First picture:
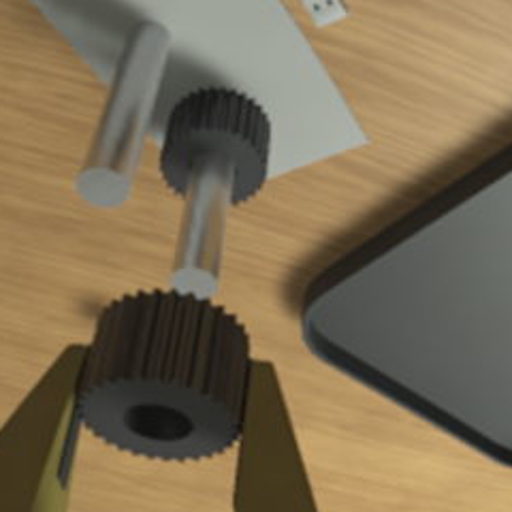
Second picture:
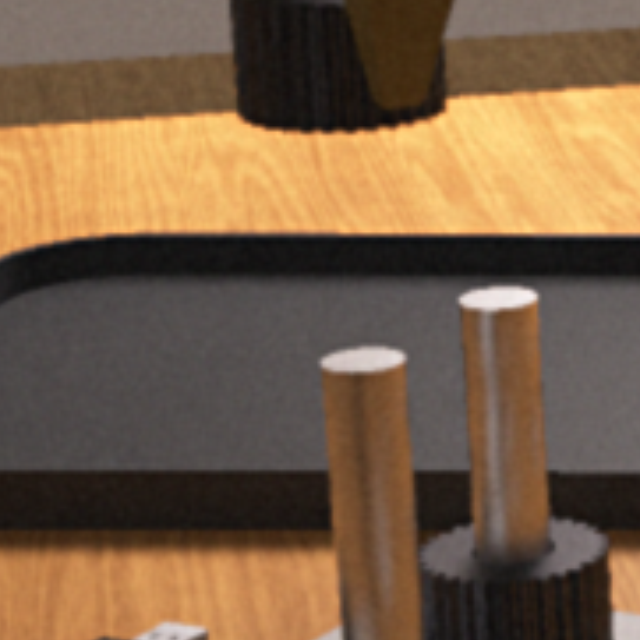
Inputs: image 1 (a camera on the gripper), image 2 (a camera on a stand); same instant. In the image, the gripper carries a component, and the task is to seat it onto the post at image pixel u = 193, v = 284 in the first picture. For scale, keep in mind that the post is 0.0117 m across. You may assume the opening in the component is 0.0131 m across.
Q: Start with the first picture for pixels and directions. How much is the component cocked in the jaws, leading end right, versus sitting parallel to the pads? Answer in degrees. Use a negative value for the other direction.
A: 0

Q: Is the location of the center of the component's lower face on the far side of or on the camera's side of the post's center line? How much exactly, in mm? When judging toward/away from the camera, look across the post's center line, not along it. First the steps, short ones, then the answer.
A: The first picture: leading end at [173, 338], post at [193, 284]
The second picture: leading end at [343, 111], post at [498, 298]
Let g be the gap along the axis, d the offset away from the first picture's camera, and s the offset to the right in the first picture
s ≈ -2.4 mm
In the first picture it looks 10.8 mm out along the axis: 0.77 g + 0.64 d + 0.01 s = 10.8
In the second picture it looks -20.5 mm across the axis (right is positive): 0.96 d - 0.28 s = -20.5
Solving: g = 32.4 mm, d = -22.1 mm
Answer: 22.1 mm to the camera's side

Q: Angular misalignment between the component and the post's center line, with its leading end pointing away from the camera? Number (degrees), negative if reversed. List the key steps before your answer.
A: If it were straight, the component would be seen about 54° from end-on
It's seen about 55° from end-on
Its rear end leans 55 - 54 = 1° away from the camera, so its leading end points towards the camera
Answer: -1
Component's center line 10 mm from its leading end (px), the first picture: [165, 381]
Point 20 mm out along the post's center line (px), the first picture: [182, 352]
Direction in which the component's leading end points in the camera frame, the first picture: [0.11, -0.84, 0.53]
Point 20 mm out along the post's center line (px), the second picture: [490, 173]
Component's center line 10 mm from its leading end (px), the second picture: [339, 45]
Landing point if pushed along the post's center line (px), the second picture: [359, 321]
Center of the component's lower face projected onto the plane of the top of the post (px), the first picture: [194, 218]
